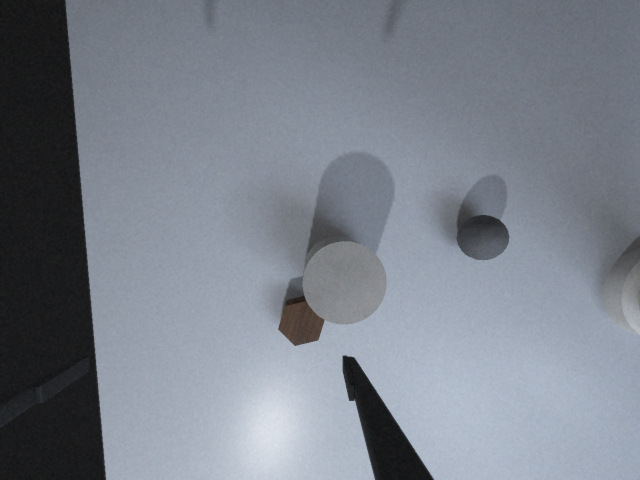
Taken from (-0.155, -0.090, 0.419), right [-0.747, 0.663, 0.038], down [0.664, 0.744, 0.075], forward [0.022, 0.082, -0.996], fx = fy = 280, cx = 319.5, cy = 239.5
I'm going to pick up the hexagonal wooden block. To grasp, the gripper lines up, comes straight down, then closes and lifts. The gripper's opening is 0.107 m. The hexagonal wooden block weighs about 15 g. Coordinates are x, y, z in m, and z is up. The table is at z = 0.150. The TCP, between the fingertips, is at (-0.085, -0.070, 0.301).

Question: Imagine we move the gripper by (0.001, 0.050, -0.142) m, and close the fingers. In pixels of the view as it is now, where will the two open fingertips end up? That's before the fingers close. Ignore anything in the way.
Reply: (245, 323) and (357, 324)

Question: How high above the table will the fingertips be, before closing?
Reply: 0.009 m

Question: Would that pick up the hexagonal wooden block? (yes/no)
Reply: yes

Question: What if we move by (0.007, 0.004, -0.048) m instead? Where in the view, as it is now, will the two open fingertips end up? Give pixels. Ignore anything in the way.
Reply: (149, 333) and (328, 333)

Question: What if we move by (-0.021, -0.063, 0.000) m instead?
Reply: (14, 217) and (281, 221)
